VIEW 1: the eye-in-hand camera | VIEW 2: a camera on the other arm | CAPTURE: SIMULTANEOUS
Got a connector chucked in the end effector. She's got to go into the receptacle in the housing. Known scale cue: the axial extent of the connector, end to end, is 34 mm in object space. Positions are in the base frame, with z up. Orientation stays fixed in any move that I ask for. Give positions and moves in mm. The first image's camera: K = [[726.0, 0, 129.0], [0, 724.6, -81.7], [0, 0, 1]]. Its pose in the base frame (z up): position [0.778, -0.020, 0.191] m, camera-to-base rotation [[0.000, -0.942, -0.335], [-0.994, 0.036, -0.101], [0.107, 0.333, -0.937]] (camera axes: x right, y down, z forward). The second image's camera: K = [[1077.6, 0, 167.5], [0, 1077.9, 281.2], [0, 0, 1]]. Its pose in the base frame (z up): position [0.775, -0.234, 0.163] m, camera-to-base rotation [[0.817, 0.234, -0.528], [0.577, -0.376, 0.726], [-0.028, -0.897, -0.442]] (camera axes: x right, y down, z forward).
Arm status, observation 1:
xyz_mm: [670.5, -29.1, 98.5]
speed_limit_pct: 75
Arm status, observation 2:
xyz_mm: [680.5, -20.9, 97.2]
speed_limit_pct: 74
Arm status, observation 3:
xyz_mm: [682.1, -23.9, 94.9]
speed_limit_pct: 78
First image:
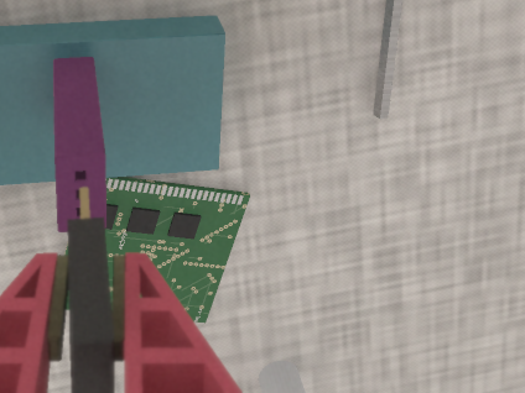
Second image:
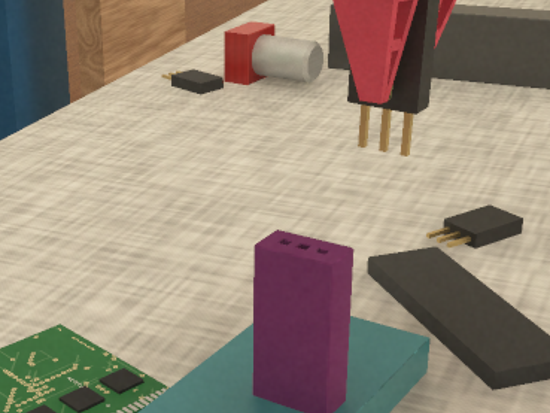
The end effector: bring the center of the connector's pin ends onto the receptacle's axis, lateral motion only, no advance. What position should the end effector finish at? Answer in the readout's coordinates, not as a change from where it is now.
[663.1, -24.1, 94.9]
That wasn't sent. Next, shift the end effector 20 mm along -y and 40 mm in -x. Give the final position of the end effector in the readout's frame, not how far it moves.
[642.1, -43.9, 94.9]
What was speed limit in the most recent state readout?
78%
